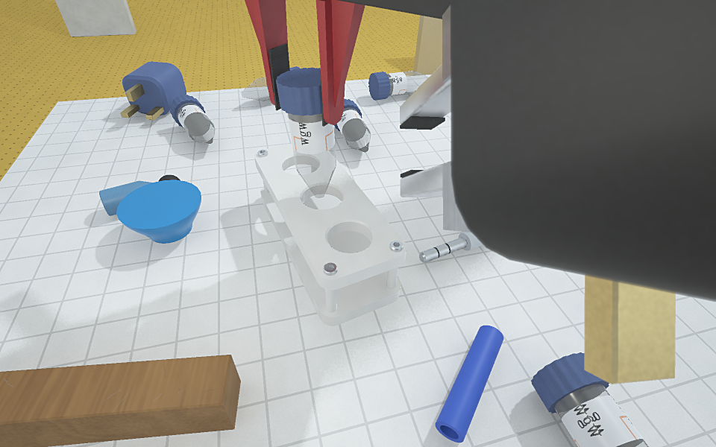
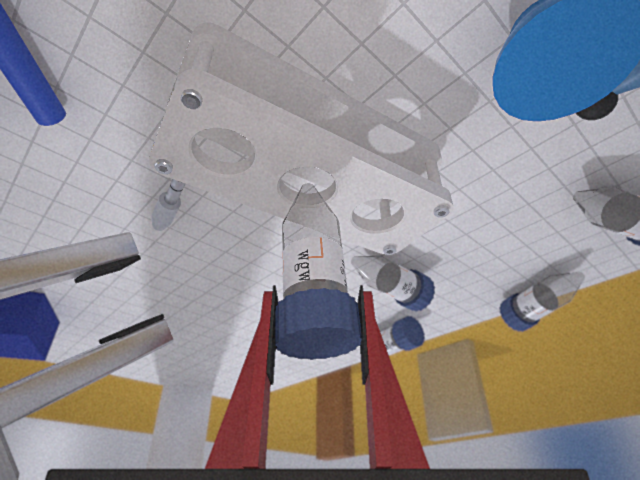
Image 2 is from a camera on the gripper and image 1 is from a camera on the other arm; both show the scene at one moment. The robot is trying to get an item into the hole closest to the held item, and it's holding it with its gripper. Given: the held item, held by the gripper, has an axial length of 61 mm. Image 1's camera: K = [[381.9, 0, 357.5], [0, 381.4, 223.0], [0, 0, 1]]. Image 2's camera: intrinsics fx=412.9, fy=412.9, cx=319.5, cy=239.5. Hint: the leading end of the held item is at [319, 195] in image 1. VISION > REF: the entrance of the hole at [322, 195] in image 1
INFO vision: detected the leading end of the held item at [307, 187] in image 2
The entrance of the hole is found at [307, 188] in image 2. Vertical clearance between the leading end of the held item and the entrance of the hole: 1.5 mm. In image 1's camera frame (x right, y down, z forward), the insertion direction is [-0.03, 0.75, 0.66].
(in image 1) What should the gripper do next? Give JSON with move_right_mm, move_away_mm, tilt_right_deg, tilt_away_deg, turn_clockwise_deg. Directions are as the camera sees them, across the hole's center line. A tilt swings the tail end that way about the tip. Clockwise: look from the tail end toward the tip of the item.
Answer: {"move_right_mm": 1.4, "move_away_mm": 1.6, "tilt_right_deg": 3, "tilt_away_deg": -2, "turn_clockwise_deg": 0}
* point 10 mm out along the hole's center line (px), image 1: [321, 180]
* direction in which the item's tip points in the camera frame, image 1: [0.03, 0.77, 0.64]
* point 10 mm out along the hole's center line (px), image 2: [307, 209]
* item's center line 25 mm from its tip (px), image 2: [311, 242]
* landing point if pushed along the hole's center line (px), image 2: [307, 184]
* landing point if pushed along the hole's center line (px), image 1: [319, 197]
